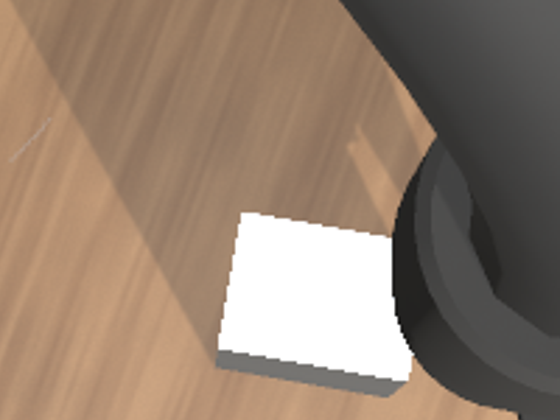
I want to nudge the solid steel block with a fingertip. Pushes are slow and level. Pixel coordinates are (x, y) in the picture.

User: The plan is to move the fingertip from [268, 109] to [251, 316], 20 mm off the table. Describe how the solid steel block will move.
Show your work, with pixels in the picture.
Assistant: In the picture, it goes mostly down.
The center of mass is at [318, 309].
The push's line passes left of the center of mass.
Pushing down, left of the center of mass, turns it counterclockwise.
Answer: It slides, and turns counterclockwise by about 65° (seen from above).
